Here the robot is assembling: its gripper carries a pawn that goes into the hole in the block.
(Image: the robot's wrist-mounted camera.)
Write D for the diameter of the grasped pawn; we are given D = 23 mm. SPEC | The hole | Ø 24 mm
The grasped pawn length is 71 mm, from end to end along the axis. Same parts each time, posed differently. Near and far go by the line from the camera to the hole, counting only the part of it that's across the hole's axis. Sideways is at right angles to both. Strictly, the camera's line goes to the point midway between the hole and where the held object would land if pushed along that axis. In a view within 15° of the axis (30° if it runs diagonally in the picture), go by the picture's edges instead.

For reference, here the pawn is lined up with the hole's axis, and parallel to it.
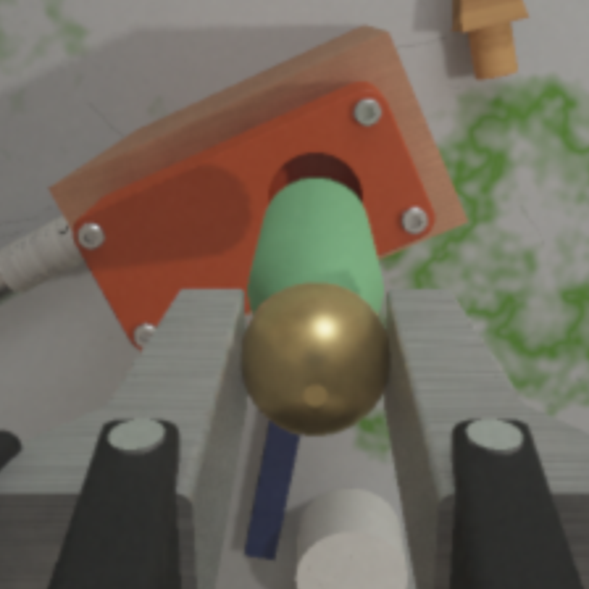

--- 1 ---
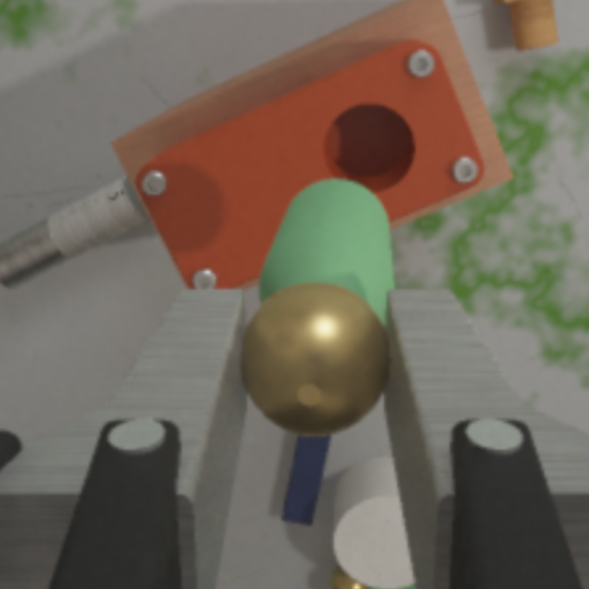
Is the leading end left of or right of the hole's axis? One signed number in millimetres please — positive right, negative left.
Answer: -8.5
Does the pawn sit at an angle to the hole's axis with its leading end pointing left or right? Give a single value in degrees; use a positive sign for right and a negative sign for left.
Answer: 2
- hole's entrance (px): (369, 149)
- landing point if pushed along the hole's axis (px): (336, 189)

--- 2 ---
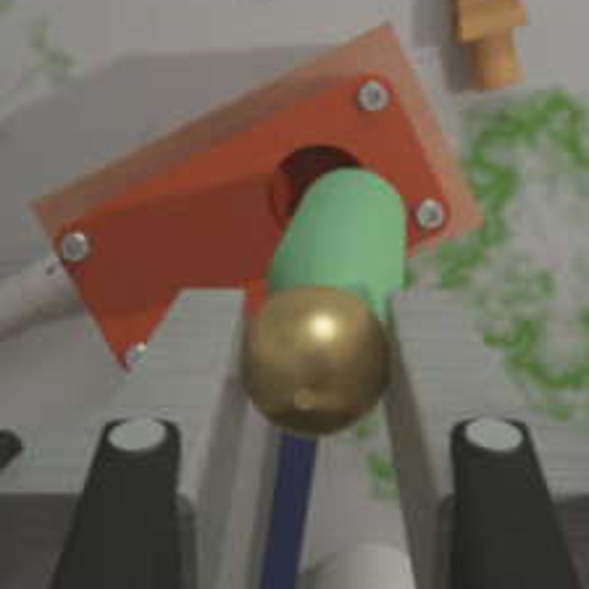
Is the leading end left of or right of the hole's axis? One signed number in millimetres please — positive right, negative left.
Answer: 6.6
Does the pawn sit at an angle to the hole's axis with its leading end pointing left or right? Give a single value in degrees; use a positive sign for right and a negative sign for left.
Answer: 8
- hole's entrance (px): (320, 195)
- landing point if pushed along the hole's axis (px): (348, 210)

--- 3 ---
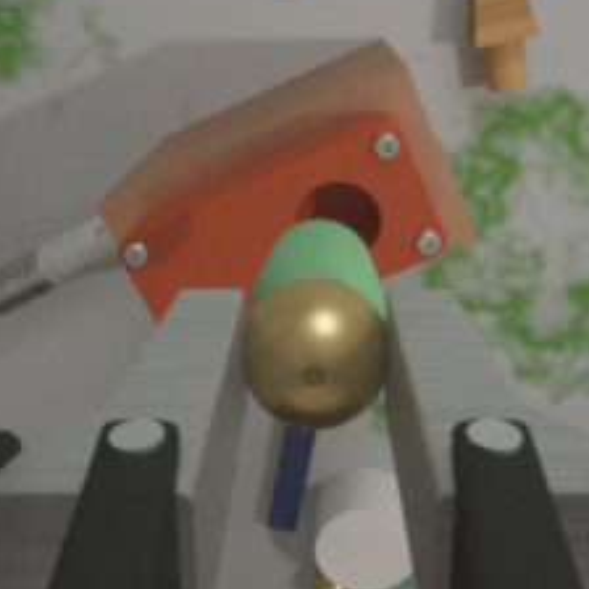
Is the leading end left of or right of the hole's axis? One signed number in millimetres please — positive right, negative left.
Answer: -4.6
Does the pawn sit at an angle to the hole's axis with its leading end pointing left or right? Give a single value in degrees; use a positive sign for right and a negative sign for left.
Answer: 0
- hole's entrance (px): (338, 222)
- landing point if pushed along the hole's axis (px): (322, 210)

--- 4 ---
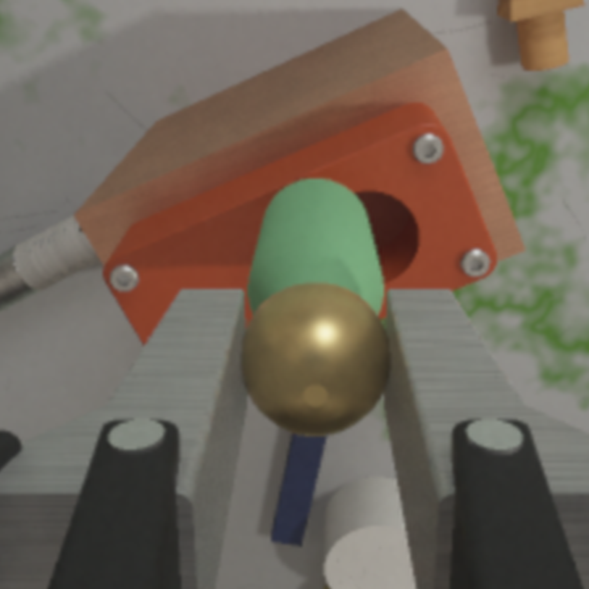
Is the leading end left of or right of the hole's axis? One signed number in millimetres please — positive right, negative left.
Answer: -11.5
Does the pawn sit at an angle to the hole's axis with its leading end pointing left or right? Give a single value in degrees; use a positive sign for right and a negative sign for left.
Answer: -1
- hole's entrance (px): (367, 239)
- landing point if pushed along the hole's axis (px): (315, 214)

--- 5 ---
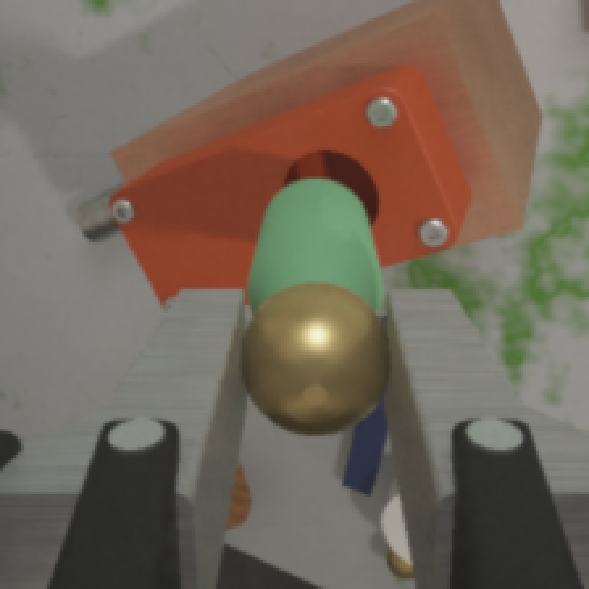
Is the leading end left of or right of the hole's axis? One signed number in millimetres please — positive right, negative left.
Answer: 2.0
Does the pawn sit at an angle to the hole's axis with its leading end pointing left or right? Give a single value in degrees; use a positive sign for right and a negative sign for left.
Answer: -18
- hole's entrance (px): (330, 198)
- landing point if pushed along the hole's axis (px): (337, 201)

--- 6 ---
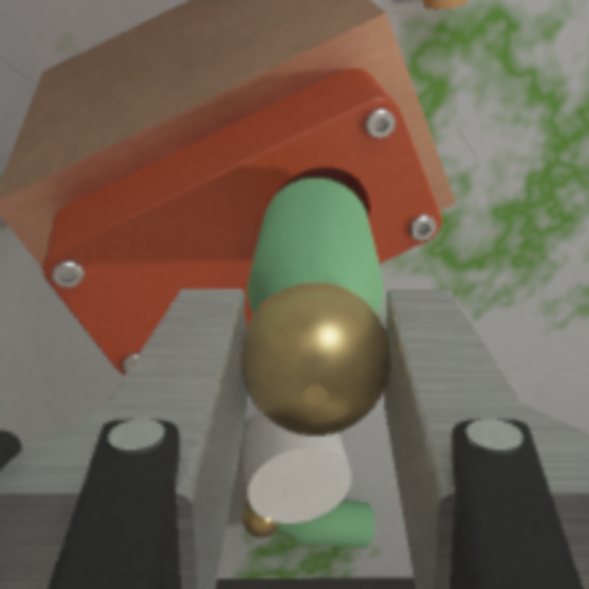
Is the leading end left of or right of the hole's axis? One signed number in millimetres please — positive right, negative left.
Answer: -2.3
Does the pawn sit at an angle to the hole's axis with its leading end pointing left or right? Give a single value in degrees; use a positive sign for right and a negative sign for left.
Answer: 6
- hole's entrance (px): (320, 214)
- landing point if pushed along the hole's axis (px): (306, 207)

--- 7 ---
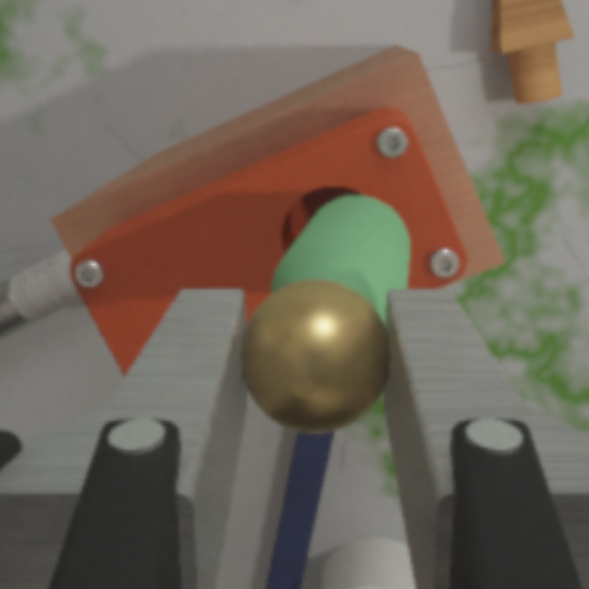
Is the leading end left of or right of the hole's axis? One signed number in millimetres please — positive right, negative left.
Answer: 5.2
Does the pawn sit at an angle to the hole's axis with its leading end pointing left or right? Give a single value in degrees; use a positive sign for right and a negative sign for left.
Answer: 6
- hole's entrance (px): (334, 237)
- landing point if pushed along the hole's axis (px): (357, 237)
